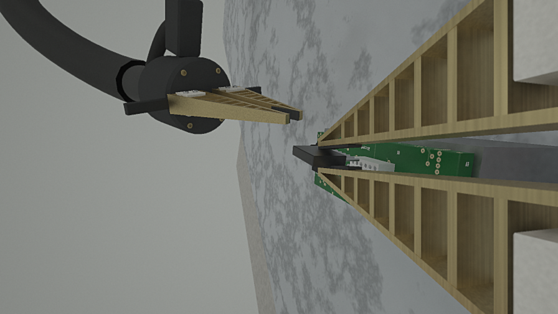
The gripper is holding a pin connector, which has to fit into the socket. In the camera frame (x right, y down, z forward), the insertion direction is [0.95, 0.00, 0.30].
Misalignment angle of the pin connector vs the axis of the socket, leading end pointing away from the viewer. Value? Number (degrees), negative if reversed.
2
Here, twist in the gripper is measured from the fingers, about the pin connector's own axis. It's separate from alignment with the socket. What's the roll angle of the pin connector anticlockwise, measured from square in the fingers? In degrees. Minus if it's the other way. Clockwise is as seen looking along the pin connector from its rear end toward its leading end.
-13
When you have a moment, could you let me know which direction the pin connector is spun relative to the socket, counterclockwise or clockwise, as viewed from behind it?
Clockwise
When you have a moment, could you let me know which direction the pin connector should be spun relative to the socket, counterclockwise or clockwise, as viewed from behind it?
Counterclockwise
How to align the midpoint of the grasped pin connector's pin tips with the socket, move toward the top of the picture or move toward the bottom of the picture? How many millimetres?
5 mm down
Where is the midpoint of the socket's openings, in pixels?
(363, 165)
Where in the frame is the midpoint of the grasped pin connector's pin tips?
(347, 155)
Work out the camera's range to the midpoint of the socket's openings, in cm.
13.4 cm
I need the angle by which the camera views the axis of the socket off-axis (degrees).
55
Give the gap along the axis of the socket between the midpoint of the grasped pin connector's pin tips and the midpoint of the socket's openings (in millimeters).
9
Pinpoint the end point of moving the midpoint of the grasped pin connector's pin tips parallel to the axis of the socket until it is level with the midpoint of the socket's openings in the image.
(364, 155)
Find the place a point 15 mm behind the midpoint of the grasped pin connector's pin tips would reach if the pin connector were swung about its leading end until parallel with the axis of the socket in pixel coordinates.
(317, 155)
